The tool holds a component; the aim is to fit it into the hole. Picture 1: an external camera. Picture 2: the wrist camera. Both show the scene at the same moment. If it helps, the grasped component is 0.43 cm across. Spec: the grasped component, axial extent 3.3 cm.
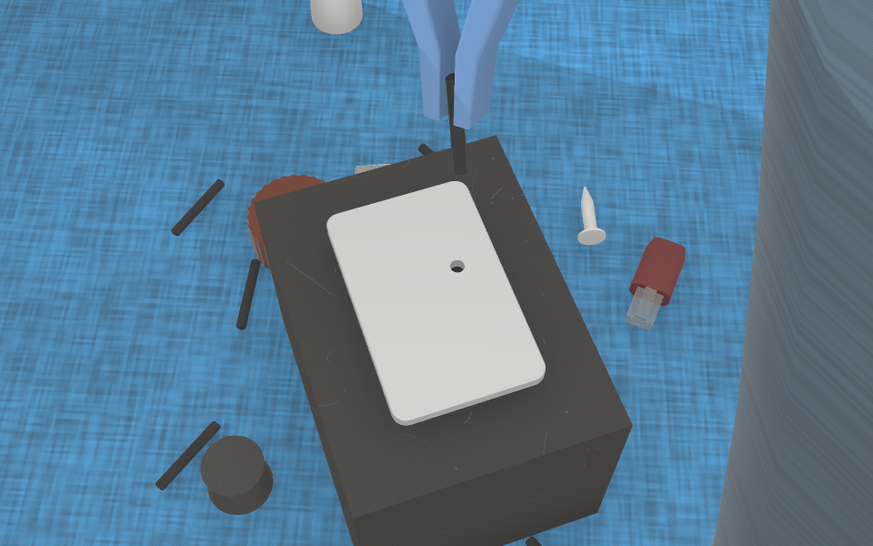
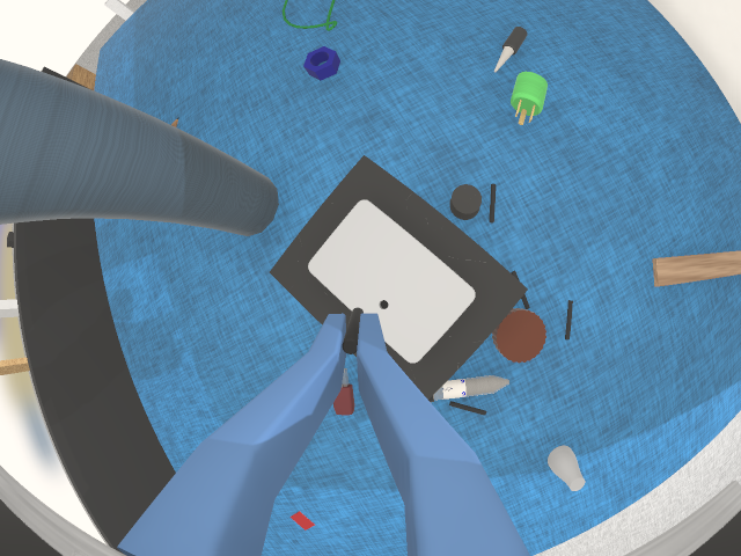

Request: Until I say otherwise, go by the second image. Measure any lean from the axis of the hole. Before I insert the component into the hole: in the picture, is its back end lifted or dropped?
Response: Dropped
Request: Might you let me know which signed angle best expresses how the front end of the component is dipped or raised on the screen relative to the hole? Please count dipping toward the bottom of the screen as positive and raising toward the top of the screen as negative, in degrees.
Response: -10°
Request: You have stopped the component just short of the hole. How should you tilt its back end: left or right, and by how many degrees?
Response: Left, 11°
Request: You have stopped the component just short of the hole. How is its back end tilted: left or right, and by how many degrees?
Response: Right, 11°
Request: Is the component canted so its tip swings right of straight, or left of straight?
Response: Left
